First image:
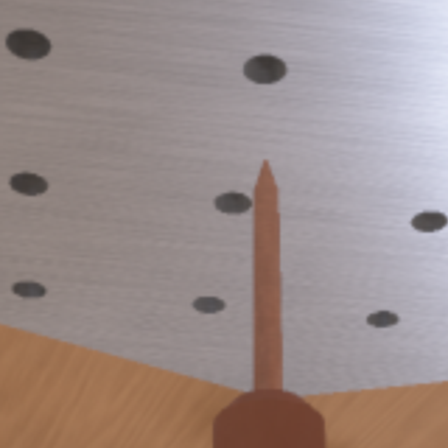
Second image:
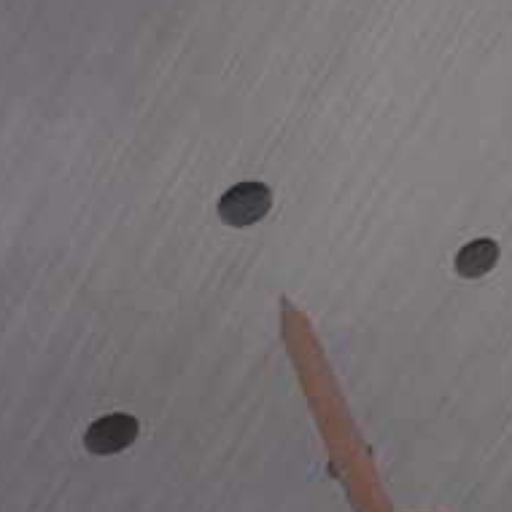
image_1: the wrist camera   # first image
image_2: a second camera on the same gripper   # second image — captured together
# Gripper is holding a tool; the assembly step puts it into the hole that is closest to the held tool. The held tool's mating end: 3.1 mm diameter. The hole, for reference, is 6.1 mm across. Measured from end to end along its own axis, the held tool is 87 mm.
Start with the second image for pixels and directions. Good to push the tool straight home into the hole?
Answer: Yes. It's lined up and straight, so push it straight in.
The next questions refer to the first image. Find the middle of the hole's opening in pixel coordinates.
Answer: (264, 69)
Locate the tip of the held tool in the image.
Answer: (265, 160)
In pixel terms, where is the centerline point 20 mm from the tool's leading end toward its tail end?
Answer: (267, 307)
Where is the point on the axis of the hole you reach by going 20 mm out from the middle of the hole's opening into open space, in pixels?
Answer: (265, 192)
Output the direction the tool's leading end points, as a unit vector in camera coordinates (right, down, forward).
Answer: [0.00, -0.69, 0.73]
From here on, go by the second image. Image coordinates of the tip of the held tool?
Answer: (282, 297)
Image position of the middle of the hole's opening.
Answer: (244, 204)
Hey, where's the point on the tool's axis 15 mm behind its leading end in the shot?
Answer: (329, 406)
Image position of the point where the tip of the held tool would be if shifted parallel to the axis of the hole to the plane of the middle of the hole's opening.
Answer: (243, 203)
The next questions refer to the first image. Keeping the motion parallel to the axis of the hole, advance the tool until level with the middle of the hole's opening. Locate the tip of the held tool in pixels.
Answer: (265, 68)
